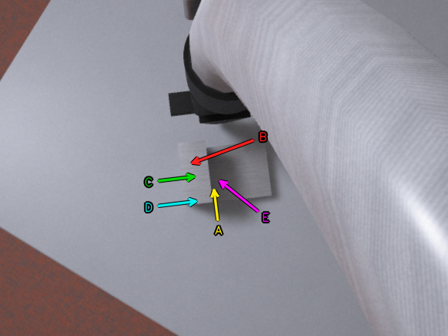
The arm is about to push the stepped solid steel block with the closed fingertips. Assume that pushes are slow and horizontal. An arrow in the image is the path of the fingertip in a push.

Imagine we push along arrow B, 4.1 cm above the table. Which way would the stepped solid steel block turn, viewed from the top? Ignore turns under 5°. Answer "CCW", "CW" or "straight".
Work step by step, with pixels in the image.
The push goes from (252, 140) to (192, 162).
In the image, it goes mostly left.
The center of mass is at (211, 174).
The push's line passes above the center of mass.
Pushing left, above the center of mass, turns it counterclockwise.
Answer: CCW
